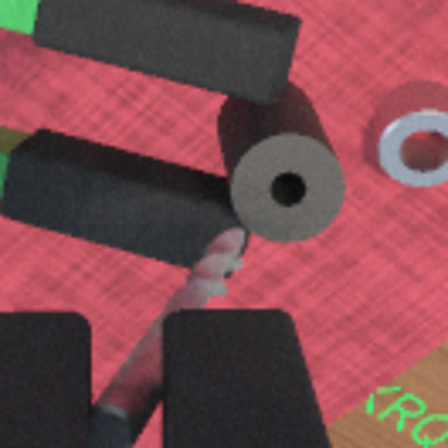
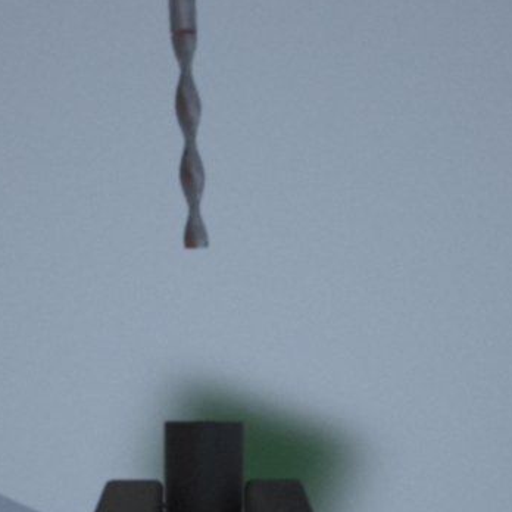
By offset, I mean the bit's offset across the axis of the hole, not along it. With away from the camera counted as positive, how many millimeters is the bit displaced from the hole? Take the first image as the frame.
-5.1 mm

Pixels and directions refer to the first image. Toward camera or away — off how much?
5.1 mm toward the camera.

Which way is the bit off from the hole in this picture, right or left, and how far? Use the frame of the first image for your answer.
Left, 7.4 mm

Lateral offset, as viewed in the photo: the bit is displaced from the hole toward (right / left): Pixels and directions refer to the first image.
Left

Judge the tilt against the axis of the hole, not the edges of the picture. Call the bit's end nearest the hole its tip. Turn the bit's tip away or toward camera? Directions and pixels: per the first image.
toward

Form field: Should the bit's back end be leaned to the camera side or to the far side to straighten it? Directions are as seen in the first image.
The back end should be leaned 9° to the far side.

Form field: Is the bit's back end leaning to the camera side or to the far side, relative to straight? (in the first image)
The back end leans 9° to the camera side.

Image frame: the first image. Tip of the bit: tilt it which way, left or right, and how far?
11° to the left
